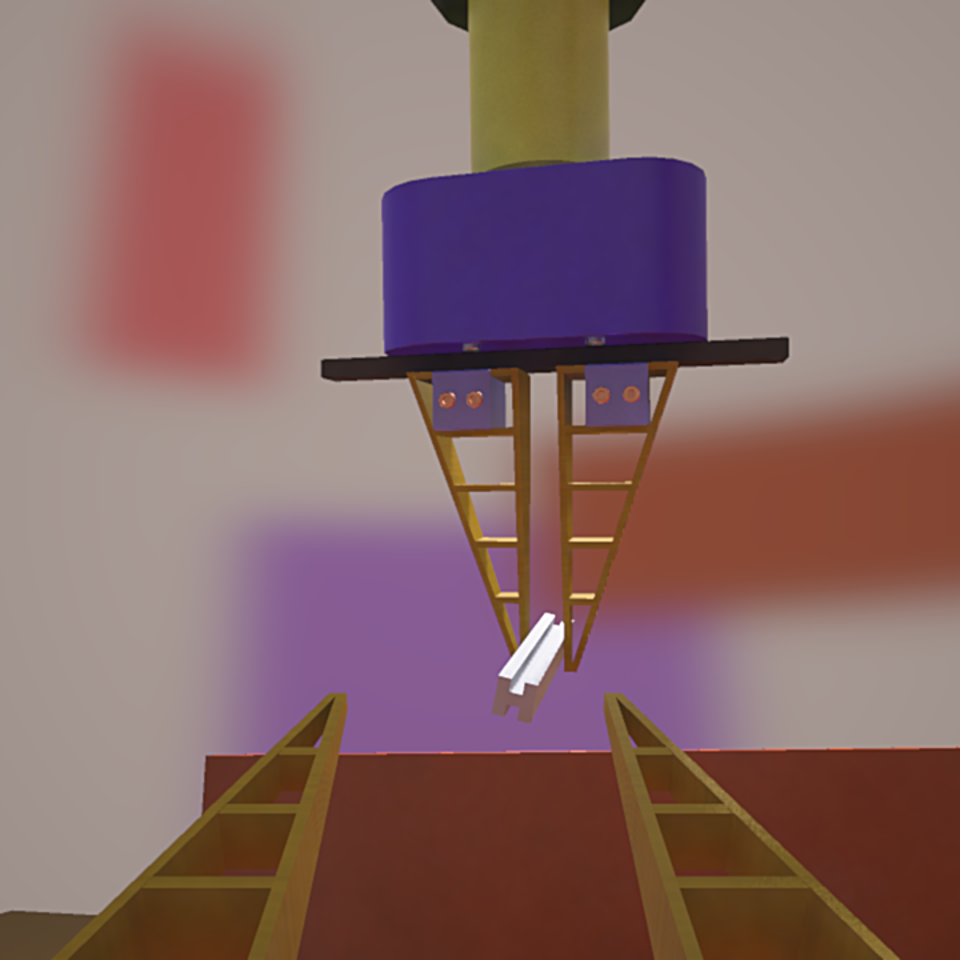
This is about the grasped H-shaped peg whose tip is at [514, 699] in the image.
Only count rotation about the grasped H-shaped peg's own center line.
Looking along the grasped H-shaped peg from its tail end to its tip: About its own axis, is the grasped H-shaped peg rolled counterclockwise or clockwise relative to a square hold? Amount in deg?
12 deg counterclockwise

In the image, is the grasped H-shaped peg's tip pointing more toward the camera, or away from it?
toward

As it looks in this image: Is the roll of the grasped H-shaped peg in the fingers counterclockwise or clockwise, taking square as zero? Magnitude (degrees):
12 deg clockwise

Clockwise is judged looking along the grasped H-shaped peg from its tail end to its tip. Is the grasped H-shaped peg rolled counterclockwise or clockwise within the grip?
counterclockwise

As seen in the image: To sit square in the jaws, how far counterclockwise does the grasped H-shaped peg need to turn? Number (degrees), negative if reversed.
+12
